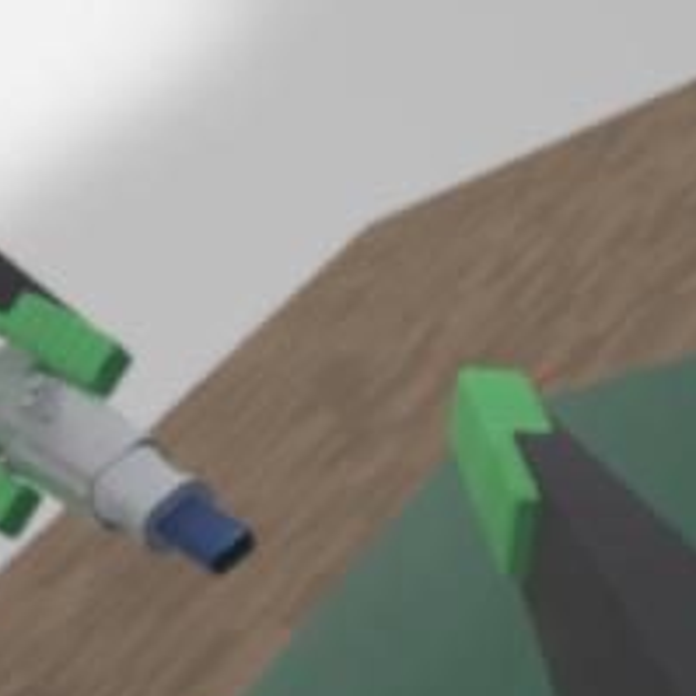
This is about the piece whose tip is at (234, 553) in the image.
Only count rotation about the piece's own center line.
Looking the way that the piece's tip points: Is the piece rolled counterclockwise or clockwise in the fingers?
Counterclockwise
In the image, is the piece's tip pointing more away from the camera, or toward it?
Toward
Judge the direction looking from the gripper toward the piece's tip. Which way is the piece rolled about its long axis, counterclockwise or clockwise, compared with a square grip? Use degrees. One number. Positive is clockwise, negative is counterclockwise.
-22
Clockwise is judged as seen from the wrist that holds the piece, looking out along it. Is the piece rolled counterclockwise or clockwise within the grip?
Counterclockwise
